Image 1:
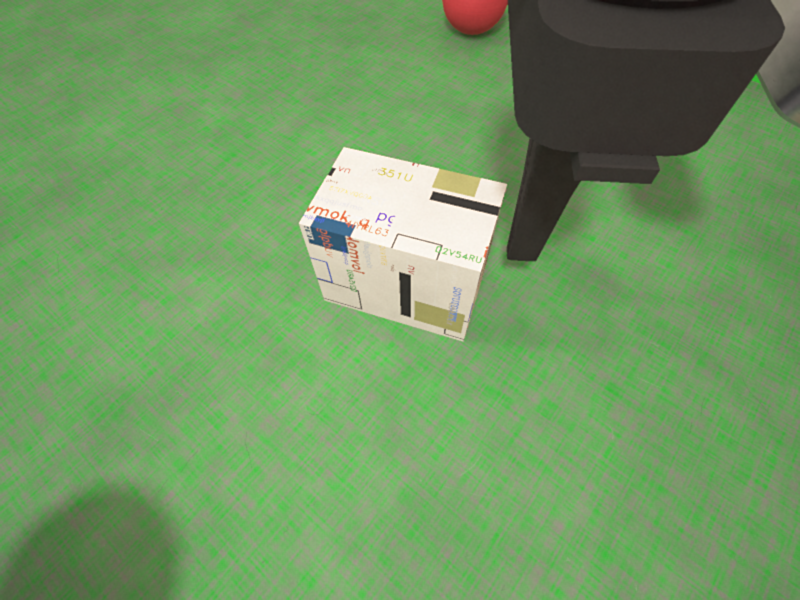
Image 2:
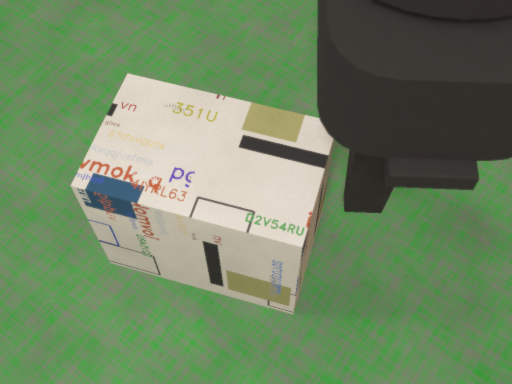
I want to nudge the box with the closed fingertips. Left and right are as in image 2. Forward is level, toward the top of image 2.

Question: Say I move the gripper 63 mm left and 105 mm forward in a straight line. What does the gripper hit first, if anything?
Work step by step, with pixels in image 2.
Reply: Path of the gripper's tip: (362, 205) to (217, 19)
Height above the table: 35 mm to 35 mm
After 9 mm, a finger hits the box at (335, 129).
Answer: The box
